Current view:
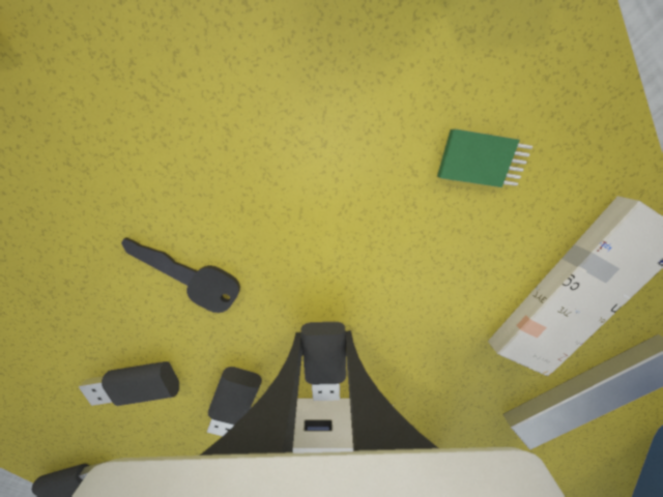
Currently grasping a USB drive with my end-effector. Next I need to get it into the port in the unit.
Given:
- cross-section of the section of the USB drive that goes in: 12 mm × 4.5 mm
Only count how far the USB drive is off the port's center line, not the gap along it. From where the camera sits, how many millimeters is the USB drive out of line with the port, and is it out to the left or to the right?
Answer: 3 mm, to the right
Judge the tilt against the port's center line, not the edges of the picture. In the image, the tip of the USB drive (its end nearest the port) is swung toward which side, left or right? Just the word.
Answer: right
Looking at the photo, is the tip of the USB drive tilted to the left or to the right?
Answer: To the right.
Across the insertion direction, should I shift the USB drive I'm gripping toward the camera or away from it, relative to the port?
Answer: I should shift it toward the camera.
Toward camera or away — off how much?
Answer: 6 mm away from the camera.
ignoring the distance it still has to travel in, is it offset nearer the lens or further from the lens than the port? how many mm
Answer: further from the lens, 6 mm
